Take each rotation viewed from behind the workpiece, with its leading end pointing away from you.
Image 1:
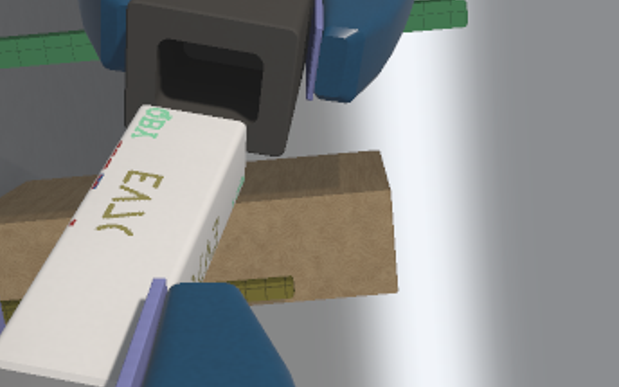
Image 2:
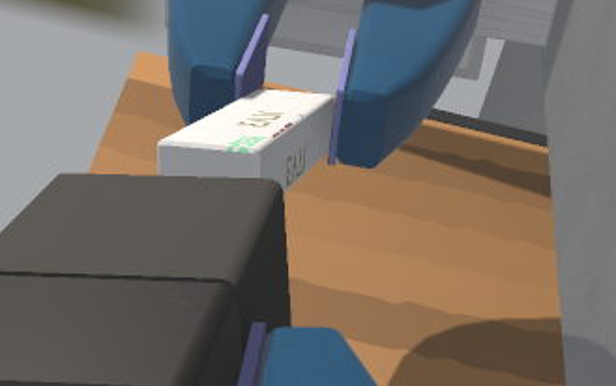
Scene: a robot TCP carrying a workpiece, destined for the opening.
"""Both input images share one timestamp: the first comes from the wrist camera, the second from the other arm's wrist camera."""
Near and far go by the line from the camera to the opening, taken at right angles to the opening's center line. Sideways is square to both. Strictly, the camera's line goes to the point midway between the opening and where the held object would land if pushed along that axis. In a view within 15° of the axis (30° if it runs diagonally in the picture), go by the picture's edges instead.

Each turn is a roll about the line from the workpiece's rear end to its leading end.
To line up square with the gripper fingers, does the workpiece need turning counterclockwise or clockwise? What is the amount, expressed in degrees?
5.9° counterclockwise
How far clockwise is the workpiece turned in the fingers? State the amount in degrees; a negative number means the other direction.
5.9
